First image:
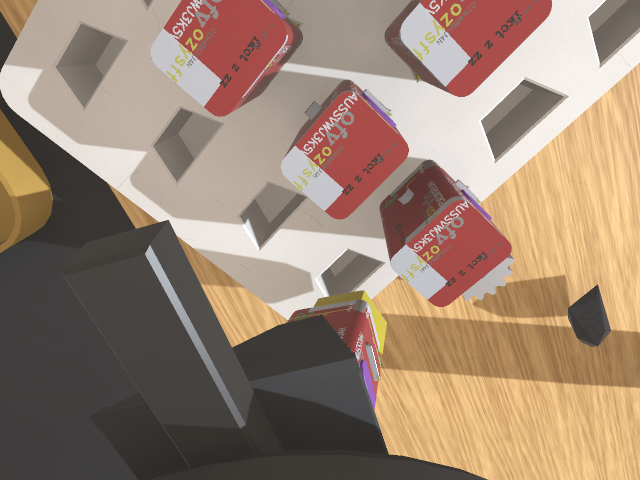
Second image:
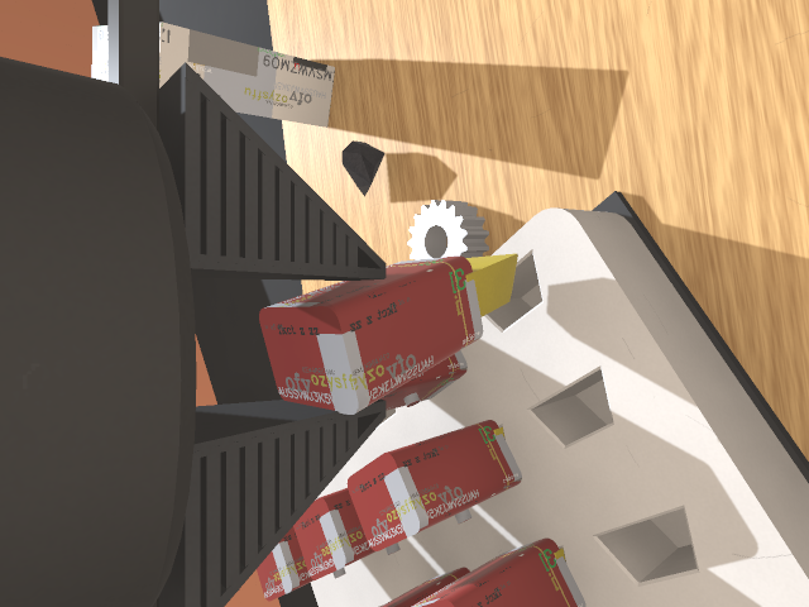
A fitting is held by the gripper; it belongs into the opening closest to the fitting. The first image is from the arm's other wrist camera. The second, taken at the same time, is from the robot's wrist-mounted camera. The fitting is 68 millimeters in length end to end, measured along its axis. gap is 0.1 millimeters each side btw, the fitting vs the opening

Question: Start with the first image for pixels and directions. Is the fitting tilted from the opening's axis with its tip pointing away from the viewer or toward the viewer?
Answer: Away

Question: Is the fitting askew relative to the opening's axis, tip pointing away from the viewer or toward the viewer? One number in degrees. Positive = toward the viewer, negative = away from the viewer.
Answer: -11

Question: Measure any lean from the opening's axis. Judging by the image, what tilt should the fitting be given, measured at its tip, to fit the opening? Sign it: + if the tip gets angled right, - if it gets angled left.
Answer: -9°

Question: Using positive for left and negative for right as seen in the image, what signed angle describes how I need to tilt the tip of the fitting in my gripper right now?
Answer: 9°

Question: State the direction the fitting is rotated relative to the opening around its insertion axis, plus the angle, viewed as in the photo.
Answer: clockwise, 32°

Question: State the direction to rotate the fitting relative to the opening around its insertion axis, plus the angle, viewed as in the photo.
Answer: counterclockwise, 32°

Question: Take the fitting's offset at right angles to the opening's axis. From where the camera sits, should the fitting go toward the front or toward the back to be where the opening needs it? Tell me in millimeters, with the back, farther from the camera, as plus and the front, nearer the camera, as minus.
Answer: -7.0 mm

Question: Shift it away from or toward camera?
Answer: Toward
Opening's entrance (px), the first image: (344,275)
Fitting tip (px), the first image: (347,305)
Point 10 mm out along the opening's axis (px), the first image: (344,289)
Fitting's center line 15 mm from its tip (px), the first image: (341,322)
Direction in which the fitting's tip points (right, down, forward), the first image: [0.20, -0.23, 0.95]
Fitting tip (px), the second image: (489,275)
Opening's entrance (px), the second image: (510,297)
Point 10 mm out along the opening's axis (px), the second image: (489,299)
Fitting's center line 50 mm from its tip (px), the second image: (368,330)
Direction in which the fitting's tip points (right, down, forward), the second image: [0.65, -0.28, 0.71]
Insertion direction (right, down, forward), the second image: [0.74, -0.07, 0.66]
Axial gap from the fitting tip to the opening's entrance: 10.1 mm
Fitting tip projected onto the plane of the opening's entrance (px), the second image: (511,274)
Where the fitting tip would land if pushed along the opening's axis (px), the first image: (347,291)
